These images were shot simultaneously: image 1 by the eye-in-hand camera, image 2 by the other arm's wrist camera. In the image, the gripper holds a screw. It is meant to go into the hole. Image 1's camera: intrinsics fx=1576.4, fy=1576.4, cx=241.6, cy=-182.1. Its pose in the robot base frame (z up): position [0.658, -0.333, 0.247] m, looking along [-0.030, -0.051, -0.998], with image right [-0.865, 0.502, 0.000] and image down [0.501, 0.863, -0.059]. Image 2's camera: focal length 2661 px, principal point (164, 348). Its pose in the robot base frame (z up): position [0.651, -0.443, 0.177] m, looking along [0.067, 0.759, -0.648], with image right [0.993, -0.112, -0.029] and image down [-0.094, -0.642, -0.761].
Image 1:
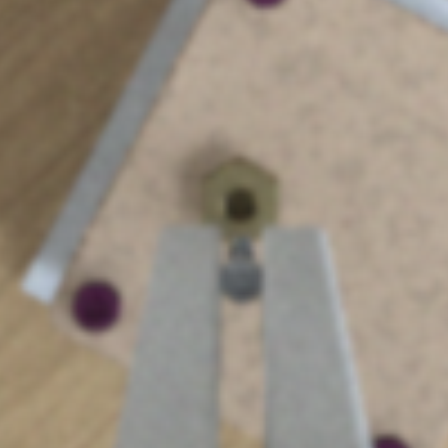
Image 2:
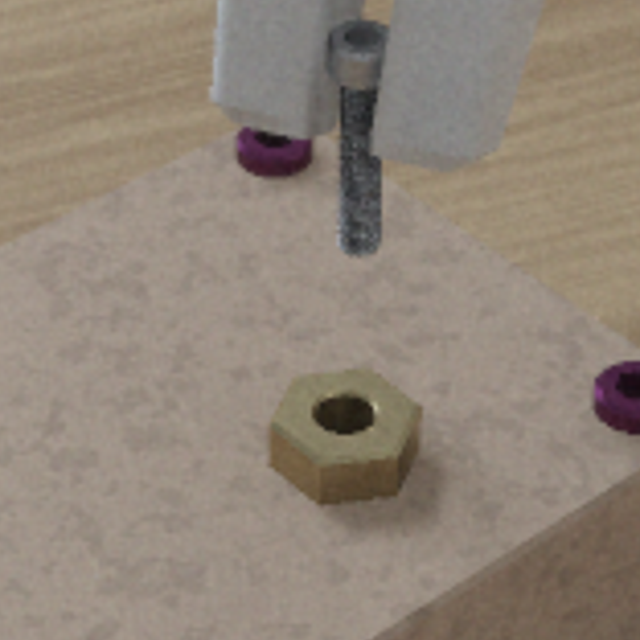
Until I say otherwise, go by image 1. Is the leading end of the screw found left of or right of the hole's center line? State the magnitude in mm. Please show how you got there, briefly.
Leading end at (241, 249), hole at (240, 205)
Gap along the axis ≈ 13.4 mm
Pushed straight in, it lands at (241, 226)
Its miss has a component of 0.9 px right
Scale that way ≈ 8.03 px/mm
Offset = 0.9 / 8.03 = 0.1 mm
=> Right, 0.1 mm
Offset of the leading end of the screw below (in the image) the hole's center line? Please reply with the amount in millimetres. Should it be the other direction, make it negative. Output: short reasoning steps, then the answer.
Leading end at (241, 249), hole at (240, 205)
Gap along the axis ≈ 13.4 mm
Pushed straight in, it lands at (241, 226)
Its miss has a component of 20.2 px down in the image
Scale that way ≈ 8.13 px/mm
Offset = 20.2 / 8.13 = 2.5 mm
=> 2.5
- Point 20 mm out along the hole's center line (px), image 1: (240, 239)
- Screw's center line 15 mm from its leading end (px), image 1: (242, 277)
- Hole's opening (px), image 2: (345, 411)
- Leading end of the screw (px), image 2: (359, 245)
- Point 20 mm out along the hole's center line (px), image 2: (350, 190)
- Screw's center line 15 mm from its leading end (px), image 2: (362, 67)
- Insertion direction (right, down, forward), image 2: [0.03, 0.76, 0.65]
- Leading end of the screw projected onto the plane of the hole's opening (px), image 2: (356, 390)
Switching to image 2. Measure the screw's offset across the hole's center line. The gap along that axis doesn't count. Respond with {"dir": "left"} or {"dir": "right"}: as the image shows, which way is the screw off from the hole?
{"dir": "right"}
